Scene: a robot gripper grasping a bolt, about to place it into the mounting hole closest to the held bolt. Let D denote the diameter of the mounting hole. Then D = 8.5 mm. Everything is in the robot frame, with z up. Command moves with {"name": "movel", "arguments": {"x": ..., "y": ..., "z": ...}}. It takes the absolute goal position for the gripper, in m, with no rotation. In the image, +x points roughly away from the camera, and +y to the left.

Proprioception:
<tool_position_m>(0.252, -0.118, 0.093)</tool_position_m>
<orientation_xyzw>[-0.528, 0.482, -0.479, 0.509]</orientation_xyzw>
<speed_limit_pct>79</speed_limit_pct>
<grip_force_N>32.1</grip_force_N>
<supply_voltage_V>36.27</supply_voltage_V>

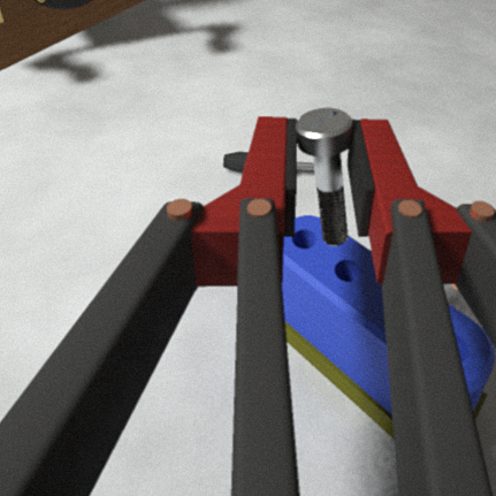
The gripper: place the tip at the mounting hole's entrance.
{"name": "movel", "arguments": {"x": 0.253, "y": -0.123, "z": 0.077}}
